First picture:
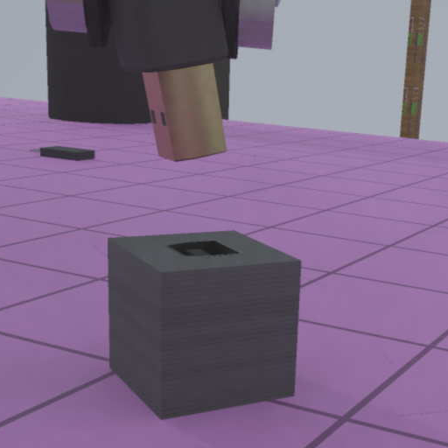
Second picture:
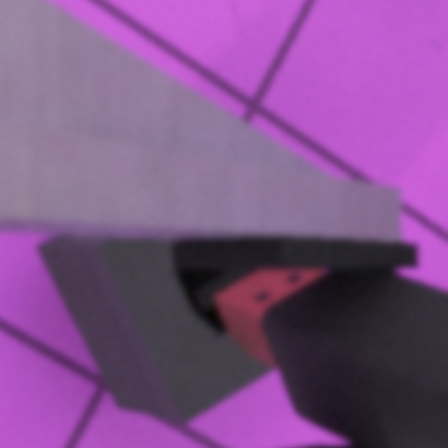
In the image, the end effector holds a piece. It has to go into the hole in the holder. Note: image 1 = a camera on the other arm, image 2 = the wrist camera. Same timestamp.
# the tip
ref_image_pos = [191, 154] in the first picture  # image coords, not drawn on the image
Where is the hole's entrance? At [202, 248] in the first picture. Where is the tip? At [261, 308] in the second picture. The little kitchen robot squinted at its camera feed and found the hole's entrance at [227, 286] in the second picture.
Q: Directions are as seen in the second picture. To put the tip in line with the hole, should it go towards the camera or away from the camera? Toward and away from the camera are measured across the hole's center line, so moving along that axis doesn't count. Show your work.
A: The second picture: tip at [261, 308], hole at [227, 286]
The first picture: tip at [191, 154], hole at [202, 248]
Let g be the gap along the axis, d the offset away from the second picture's camera, and s the offset downward in the second picture
s ≈ 2.0 mm
In the second picture it looks 3.2 mm out along the axis: 0.4 g + 0.92 d - 0.01 s = 3.2
In the first picture it looks 13.0 mm out along the axis: 0.97 g - 0.22 d + 0.03 s = 13.0
Solving: g = 12.9 mm, d = -2.1 mm
=> Away
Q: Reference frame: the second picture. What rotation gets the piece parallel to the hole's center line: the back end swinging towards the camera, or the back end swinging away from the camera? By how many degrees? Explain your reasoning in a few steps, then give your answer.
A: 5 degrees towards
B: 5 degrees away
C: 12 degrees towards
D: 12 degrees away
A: Tip at [261, 308]
20 mm back along its center line: [375, 358]
If it were straight, that would be at [359, 315]
The difference has a component of 19.8 px away from the camera
At about 10.41 px/mm, that's 19.8 / 10.41 = 1.9 mm
Its back end leans asin(1.9 / 20) = 5° that way, so its tip points towards the camera
=> A
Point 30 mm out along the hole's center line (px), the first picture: [205, 23]
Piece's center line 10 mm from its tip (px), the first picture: [177, 80]
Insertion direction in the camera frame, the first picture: [-0.06, 0.95, 0.29]
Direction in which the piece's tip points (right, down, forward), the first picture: [0.12, 0.92, 0.38]
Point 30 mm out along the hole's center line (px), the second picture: [366, 292]
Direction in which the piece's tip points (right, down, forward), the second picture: [-0.52, -0.19, 0.83]
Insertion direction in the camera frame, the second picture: [-0.46, -0.01, 0.89]
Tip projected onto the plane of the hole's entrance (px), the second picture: [208, 305]
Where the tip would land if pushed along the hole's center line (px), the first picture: [189, 245]
